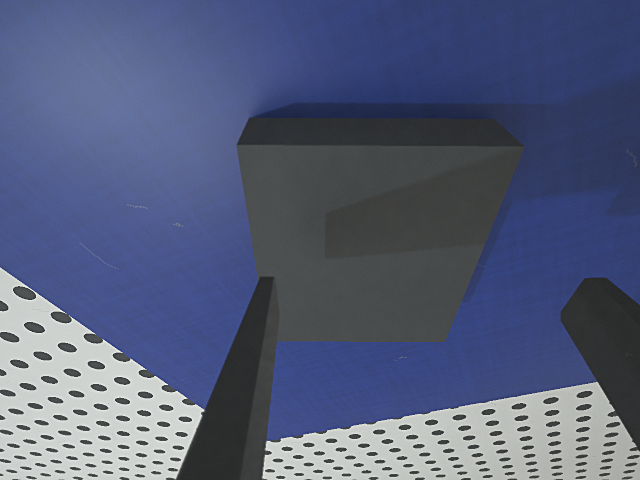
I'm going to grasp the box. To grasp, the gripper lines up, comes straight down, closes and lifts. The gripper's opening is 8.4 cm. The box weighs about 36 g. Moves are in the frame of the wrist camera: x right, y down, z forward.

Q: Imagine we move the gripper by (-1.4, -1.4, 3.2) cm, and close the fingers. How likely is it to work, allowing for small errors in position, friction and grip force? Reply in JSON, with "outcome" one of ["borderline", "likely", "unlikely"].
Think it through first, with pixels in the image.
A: Open fingertips: (250, 243) and (471, 244)
Their height above the table: 0.8 cm
Way in: clear.
The fingers overlap it by 1.3 cm from their tips.
Width at the pads: 7.6 cm
Once gripped, the pads press on it head-on.
Weight: about 36 g
Center of mass: (362, 248), 0.0 cm horizontally from the middle of where it's gripped
The pads can hold that.
Answer: {"outcome": "likely"}
